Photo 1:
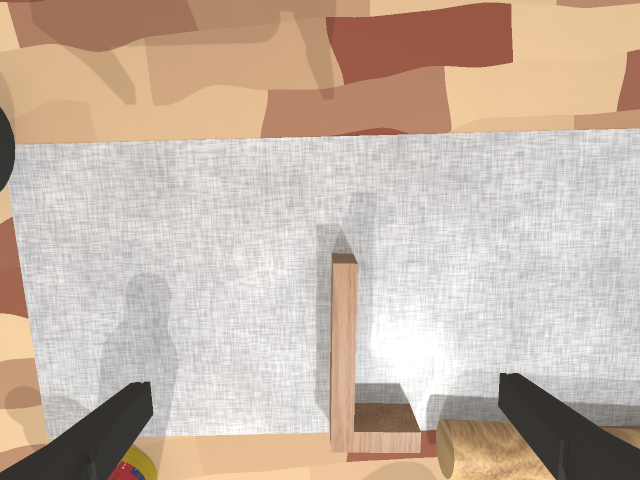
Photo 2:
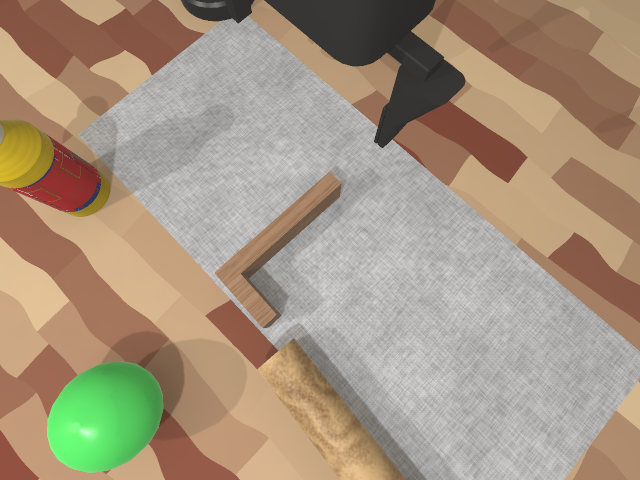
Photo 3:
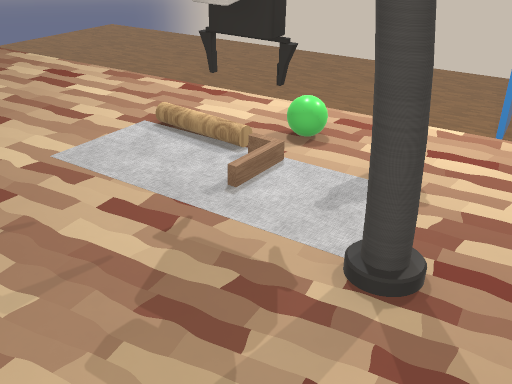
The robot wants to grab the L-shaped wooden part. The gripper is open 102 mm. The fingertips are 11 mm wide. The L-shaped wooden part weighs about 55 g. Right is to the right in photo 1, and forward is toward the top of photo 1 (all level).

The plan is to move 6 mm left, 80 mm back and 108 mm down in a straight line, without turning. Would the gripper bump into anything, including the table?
No.
